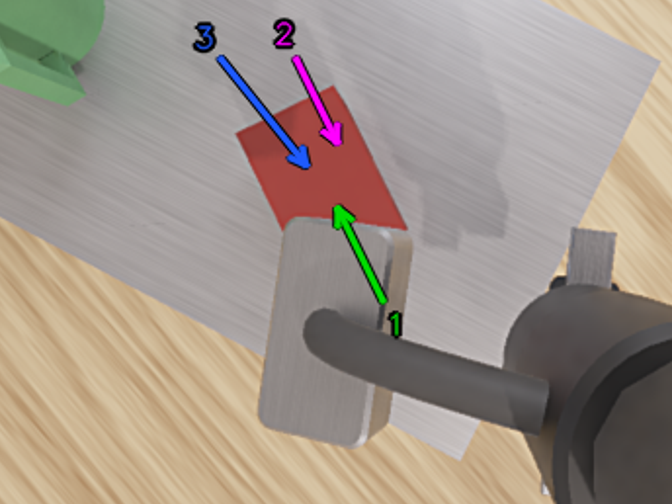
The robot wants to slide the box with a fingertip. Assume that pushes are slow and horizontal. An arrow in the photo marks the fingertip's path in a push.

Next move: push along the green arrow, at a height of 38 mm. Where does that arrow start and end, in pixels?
From [383, 301] to [337, 208]

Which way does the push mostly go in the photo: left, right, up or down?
up

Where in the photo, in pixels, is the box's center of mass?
[327, 184]

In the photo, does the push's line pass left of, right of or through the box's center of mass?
Through it

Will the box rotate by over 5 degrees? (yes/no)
no
